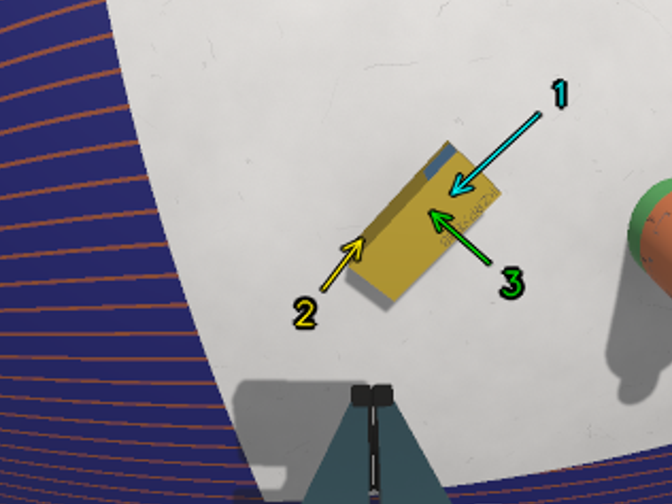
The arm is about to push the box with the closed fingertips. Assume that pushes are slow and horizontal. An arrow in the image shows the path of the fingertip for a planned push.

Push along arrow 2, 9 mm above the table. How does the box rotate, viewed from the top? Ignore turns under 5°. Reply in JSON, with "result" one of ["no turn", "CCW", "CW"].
{"result": "CW"}
